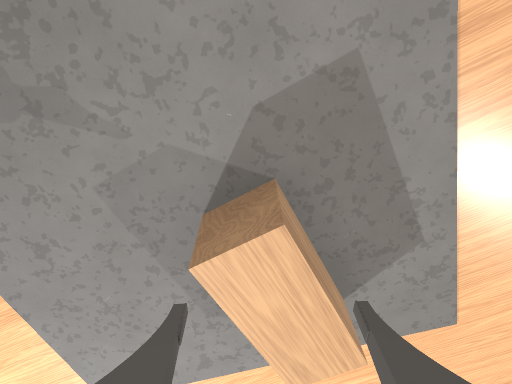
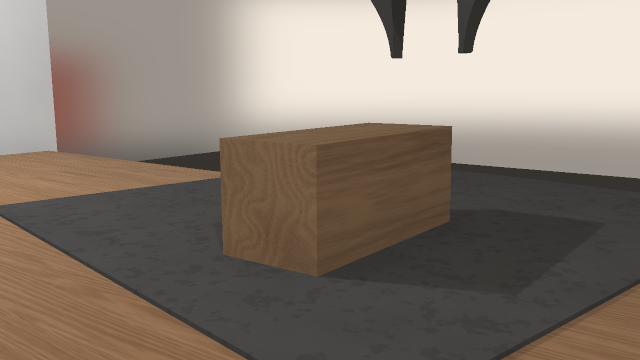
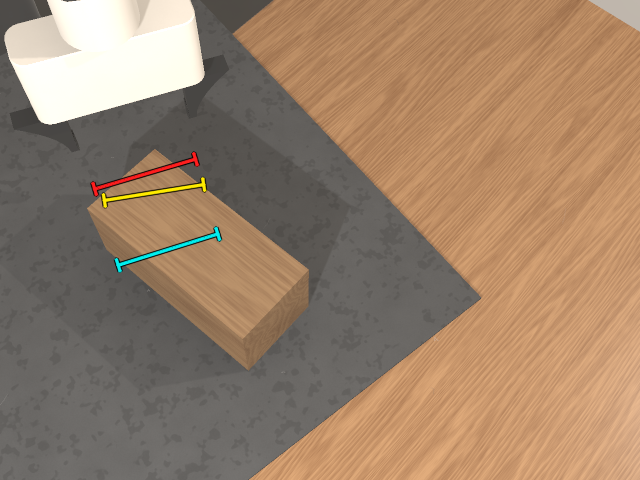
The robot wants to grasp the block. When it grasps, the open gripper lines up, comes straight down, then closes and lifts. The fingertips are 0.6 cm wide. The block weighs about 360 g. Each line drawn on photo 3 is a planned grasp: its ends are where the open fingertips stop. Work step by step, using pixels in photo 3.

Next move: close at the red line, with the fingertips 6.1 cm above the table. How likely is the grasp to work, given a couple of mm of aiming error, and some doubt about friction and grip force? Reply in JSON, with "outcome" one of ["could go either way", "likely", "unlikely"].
Open fingertips: (94, 189) and (195, 159)
Way in: clear.
The fingers overlap it by 0.2 cm from their tips.
They meet a corner or a slope.
That's too steep for friction to hold.
Answer: {"outcome": "unlikely"}
